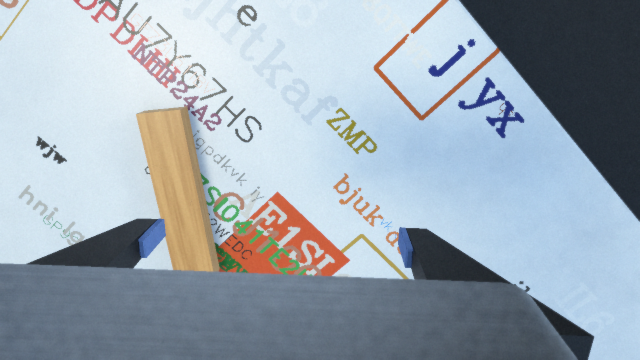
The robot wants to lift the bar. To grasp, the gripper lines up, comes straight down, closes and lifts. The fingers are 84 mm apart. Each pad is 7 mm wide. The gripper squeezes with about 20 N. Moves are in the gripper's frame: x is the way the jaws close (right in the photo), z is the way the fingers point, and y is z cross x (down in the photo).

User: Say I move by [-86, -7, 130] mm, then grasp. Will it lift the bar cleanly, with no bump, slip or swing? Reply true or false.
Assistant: true

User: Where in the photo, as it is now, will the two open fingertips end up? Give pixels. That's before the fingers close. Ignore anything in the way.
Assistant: [110, 127] and [238, 131]

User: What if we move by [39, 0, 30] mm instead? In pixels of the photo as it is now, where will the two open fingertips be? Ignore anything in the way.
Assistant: [283, 200] and [482, 206]

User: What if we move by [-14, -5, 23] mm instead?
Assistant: [151, 190] and [356, 197]

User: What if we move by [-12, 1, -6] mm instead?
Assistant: [125, 234] and [365, 243]

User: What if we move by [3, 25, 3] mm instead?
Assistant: [182, 283] and [400, 292]
